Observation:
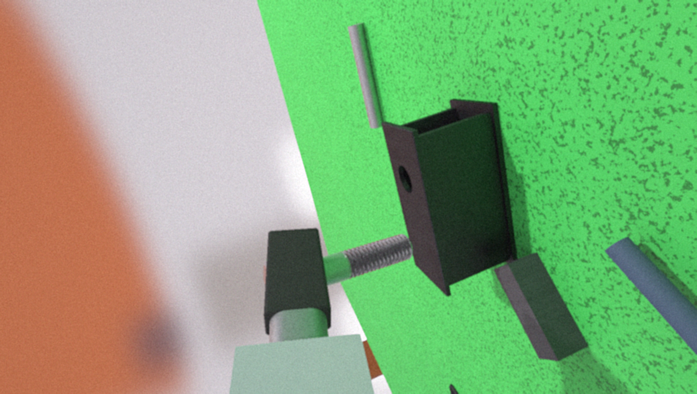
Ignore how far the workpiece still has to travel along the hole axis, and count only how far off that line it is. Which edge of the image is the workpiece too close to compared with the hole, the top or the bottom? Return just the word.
bottom
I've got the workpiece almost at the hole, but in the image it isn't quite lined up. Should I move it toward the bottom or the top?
top
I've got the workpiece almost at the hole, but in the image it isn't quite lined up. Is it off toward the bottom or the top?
bottom
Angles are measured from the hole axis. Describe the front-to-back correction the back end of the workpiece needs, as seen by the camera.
Leaning away from the camera
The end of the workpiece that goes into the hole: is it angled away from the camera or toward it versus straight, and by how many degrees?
Away from the camera, 16°
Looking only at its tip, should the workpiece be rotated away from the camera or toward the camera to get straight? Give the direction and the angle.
Toward the camera, 16°
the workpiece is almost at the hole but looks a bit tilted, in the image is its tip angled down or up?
its tip is angled down.
